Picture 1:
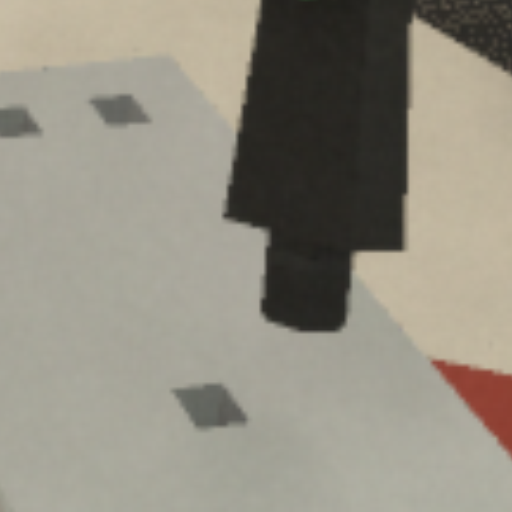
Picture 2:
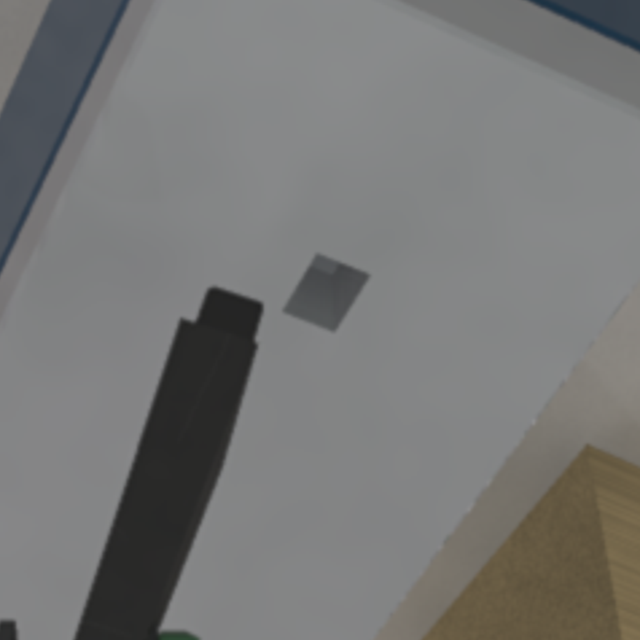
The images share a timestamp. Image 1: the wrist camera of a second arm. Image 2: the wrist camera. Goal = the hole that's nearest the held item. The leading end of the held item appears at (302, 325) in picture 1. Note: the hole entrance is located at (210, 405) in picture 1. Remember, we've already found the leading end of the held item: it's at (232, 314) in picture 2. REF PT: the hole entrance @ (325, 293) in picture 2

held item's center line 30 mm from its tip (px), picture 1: (332, 25)
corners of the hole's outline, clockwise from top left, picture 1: (170, 389), (222, 382), (250, 422), (198, 429)
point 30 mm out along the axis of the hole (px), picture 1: (242, 143)
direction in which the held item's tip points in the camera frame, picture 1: [-0.06, 0.98, 0.20]
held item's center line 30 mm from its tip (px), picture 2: (130, 595)
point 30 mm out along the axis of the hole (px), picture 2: (334, 511)
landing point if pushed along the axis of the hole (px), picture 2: (233, 261)
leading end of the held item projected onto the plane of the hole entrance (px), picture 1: (292, 391)
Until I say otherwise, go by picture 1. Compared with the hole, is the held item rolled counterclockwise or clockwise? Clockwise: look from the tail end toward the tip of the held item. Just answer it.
counterclockwise
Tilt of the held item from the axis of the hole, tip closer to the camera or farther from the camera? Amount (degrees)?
closer, 21°
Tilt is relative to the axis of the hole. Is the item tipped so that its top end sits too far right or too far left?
left
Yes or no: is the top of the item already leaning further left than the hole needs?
yes
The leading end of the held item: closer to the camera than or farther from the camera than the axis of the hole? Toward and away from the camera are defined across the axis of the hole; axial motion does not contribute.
farther
